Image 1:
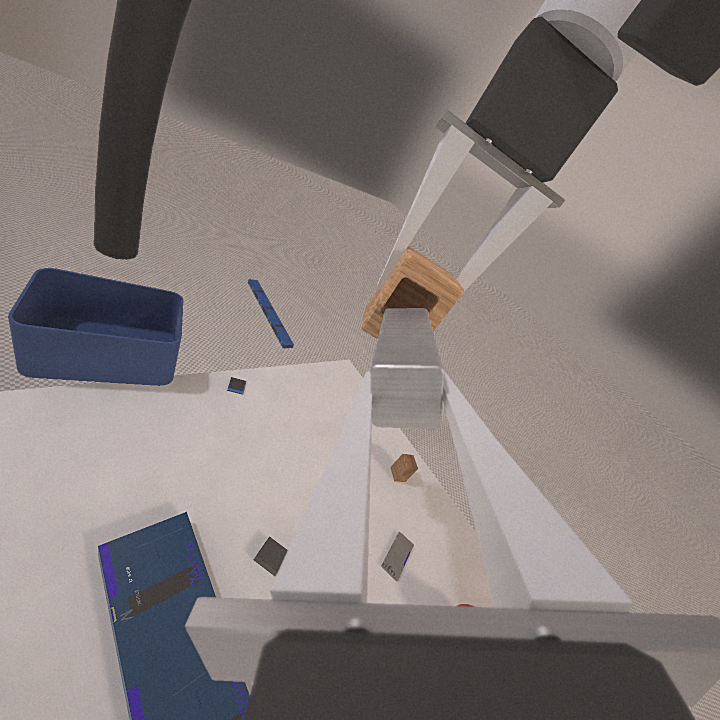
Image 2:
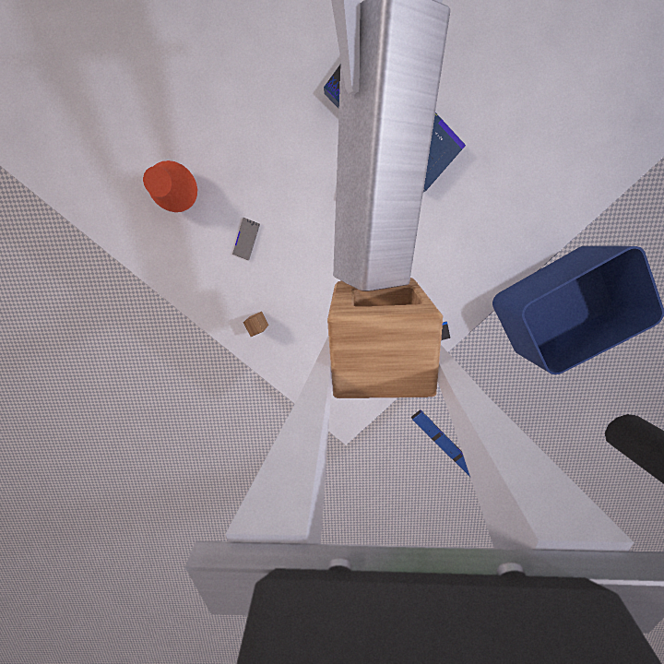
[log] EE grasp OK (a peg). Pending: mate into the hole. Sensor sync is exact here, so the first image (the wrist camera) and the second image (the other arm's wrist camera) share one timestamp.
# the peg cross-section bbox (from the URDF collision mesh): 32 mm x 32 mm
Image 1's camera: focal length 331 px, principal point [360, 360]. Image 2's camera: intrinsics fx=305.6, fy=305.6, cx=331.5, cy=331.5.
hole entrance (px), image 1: [409, 306]
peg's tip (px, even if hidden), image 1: [405, 329]
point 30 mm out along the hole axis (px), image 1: [412, 320]
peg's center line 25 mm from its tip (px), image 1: [405, 339]
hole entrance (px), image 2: [385, 295]
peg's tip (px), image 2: [370, 280]
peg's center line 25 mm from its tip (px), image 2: [374, 233]
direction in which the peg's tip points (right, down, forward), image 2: [-0.03, 0.90, 0.44]
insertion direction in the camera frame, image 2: [0.06, 0.92, 0.39]
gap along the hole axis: 4.2 mm
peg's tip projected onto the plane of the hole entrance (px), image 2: [370, 287]
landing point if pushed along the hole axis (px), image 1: [405, 326]
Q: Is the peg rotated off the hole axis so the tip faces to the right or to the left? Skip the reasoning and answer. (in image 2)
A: left
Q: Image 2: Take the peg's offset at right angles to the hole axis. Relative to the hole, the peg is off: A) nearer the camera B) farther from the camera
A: B
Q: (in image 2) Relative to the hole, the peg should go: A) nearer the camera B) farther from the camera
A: A
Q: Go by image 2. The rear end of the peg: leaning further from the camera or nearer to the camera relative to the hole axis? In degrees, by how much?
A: 2 degrees nearer
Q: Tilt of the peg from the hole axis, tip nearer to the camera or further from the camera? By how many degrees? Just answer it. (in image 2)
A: 2 degrees further
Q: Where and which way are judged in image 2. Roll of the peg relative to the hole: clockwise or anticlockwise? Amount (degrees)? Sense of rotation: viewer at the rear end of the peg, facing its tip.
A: 33 degrees anticlockwise
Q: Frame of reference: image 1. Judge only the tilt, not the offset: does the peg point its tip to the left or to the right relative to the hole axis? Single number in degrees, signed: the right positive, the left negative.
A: 2
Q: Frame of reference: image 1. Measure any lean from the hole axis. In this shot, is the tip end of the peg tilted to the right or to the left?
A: It's tilted to the right.
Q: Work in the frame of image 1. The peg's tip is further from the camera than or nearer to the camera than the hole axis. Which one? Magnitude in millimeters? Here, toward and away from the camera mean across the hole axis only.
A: 15.6 mm further
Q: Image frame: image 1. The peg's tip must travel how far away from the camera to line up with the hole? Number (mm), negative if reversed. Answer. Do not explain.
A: -15.6
